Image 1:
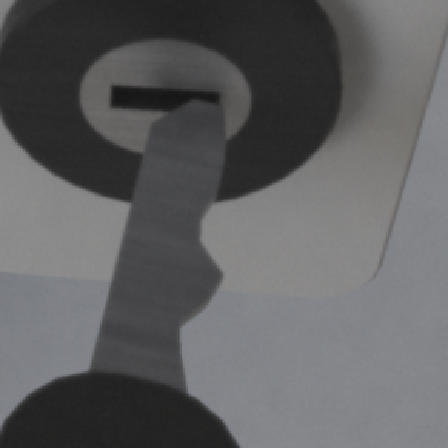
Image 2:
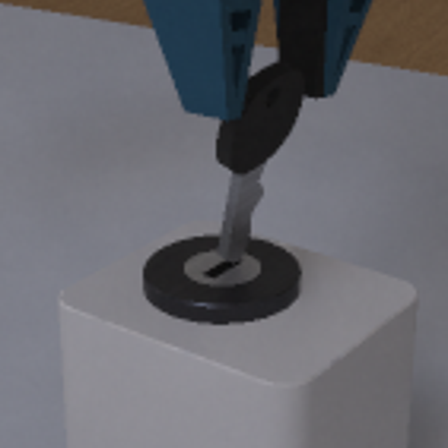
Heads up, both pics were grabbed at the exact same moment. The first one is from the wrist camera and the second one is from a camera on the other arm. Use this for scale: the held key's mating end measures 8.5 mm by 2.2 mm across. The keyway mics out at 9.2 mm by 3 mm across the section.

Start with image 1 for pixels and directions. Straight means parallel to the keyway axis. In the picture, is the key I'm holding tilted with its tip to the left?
No
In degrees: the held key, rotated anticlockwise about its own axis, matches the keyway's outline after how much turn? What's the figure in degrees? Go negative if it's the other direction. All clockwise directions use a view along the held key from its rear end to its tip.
1.7
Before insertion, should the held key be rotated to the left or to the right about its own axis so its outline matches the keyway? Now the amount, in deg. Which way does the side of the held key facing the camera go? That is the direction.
left, 1.7°
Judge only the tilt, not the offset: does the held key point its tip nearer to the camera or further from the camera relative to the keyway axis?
nearer
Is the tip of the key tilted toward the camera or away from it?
toward
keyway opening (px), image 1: (164, 99)
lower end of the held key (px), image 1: (207, 108)
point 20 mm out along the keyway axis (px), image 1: (155, 293)
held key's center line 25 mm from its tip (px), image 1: (141, 391)
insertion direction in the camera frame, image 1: [0.10, -0.72, 0.69]
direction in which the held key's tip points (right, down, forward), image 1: [0.26, -0.87, 0.43]
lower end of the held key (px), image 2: (233, 257)
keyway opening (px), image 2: (222, 267)
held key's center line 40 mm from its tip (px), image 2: (265, 92)
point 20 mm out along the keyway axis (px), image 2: (222, 170)
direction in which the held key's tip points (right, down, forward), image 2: [-0.21, 0.72, 0.67]
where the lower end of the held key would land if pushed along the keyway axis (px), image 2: (233, 260)
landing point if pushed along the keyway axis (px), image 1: (207, 102)
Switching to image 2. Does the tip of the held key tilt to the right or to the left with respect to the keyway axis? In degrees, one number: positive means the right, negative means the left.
-7.6
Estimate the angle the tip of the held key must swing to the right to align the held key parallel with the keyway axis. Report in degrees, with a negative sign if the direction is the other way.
7.6
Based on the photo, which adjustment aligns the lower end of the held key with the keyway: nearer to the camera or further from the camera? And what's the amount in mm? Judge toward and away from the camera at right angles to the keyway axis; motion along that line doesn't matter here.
nearer, 3.0 mm
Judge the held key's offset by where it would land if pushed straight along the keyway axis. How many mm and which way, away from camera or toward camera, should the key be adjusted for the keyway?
3.0 mm toward the camera.
